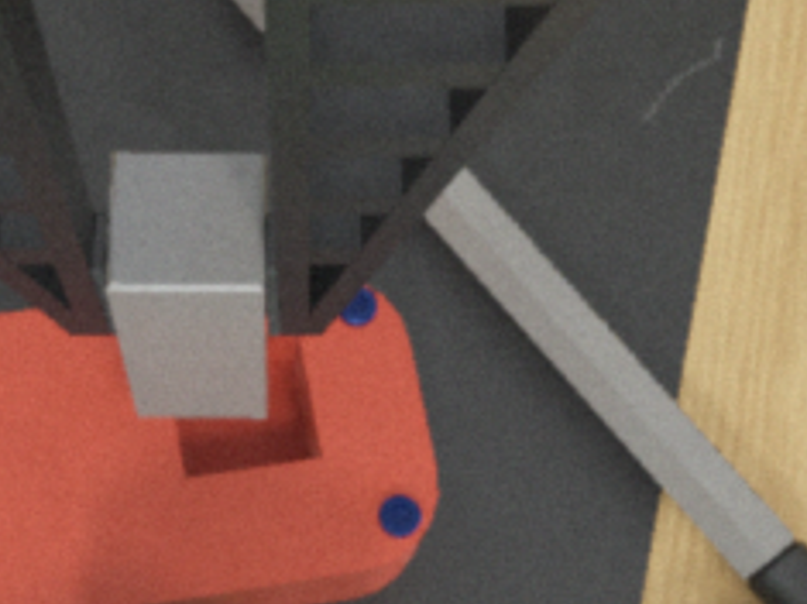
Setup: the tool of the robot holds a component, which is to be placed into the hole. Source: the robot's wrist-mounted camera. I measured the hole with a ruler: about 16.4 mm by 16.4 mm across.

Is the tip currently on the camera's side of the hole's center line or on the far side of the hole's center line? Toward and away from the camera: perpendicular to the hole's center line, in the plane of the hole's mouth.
Far side
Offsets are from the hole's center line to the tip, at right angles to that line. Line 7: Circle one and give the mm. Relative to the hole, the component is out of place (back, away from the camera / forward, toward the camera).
Back, away from the camera, 2.4 mm
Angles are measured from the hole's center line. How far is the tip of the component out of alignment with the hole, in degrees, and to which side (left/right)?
3 degrees, right
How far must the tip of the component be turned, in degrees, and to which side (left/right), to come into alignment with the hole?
3 degrees, left
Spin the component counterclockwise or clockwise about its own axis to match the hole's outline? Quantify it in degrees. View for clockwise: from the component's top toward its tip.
10 deg counterclockwise
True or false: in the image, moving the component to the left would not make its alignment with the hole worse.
False
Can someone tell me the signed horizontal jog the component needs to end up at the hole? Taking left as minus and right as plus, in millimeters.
+4.7 mm
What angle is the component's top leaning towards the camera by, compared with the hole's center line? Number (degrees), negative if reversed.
-1
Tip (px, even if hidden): [203, 359]
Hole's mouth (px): [242, 403]
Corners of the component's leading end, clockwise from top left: [146, 305], [263, 306], [261, 415], [142, 414]
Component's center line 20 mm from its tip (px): [194, 280]
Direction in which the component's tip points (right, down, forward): [-0.02, 0.29, 0.96]
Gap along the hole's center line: 7.2 mm
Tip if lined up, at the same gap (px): [244, 381]
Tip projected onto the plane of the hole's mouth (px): [203, 382]
